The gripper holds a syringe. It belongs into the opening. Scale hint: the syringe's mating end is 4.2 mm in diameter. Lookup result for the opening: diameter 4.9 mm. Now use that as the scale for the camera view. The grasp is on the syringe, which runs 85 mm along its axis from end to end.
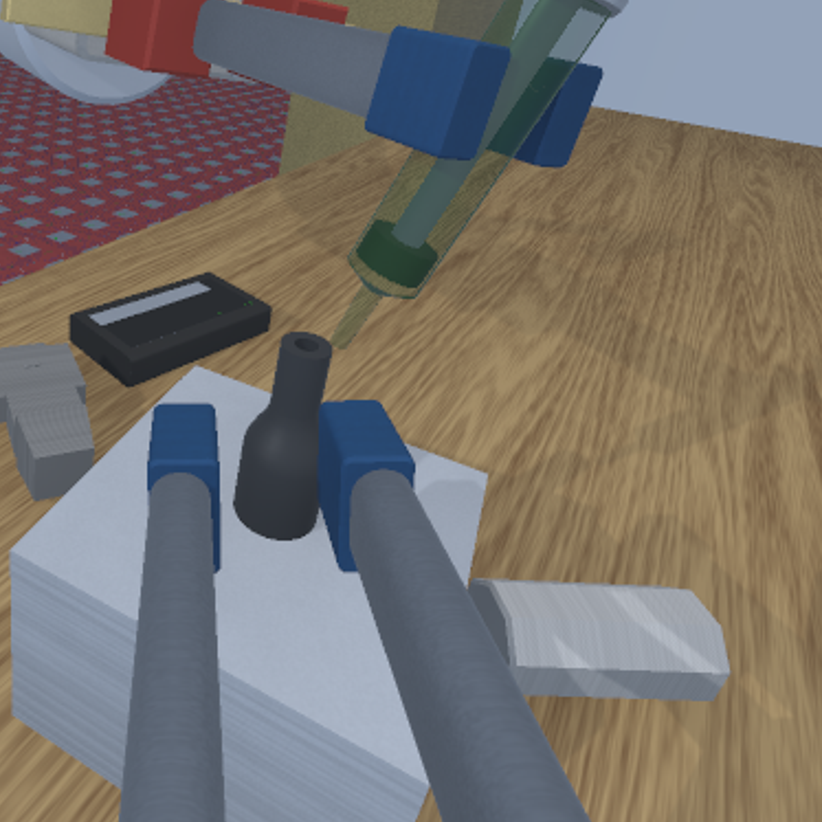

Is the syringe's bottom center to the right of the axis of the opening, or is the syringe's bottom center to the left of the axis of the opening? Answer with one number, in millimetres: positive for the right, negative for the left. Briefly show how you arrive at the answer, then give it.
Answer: Bottom at [337, 343], opening at [306, 344]
Gap along the axis ≈ 2.1 mm
Pushed straight in, it lands at [335, 353]
Its miss has a component of 30.3 px to the right
Scale that way ≈ 5.31 px/mm
Offset = 30.3 / 5.31 = 5.7 mm
Final answer: 5.7

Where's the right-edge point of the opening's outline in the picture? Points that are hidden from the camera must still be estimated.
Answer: [319, 347]

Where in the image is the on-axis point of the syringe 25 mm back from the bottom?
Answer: [408, 235]

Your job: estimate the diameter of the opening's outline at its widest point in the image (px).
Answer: 25 px

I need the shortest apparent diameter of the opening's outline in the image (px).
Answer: 12 px

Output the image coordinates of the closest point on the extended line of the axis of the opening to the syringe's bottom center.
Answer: [308, 335]
